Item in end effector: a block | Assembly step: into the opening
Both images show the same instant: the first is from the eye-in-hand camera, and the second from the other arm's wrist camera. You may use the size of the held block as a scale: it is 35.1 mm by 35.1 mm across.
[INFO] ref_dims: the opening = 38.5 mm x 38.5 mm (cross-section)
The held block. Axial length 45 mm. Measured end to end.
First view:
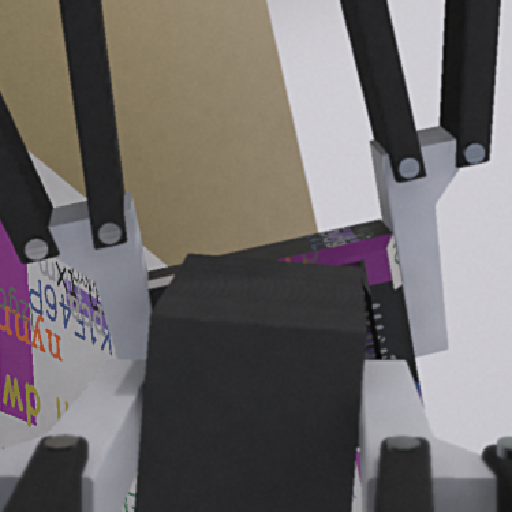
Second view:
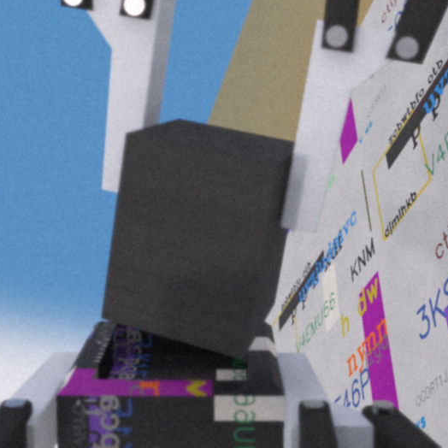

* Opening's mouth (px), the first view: (294, 363)
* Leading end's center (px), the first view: (267, 345)
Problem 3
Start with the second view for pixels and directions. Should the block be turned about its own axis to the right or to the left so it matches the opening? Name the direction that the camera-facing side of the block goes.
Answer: Right
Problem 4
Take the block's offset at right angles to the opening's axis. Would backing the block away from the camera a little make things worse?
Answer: No
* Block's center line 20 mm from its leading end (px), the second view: (206, 236)
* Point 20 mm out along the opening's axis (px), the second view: (175, 276)
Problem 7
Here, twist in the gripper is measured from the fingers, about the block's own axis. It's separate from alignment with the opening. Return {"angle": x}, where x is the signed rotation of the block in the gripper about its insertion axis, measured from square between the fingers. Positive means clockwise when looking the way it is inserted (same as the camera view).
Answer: {"angle": 4}
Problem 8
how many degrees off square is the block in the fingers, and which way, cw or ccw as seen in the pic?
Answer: 4° cw
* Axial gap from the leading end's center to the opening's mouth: 14 mm
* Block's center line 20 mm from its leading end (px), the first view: (260, 379)
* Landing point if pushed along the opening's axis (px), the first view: (260, 322)
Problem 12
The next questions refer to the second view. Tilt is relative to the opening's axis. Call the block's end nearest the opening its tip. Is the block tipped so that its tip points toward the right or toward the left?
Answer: Its tip points toward the left.
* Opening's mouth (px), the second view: (176, 348)
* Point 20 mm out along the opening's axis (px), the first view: (307, 400)
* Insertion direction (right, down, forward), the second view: [0.00, 1.00, 0.09]
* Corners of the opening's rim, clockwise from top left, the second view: (117, 323), (245, 323), (249, 380), (91, 379)
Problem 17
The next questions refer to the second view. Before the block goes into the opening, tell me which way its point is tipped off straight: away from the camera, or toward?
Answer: Away
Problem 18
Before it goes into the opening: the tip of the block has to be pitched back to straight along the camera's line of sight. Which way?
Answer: Toward the lens
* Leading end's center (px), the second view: (194, 311)
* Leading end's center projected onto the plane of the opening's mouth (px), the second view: (194, 365)
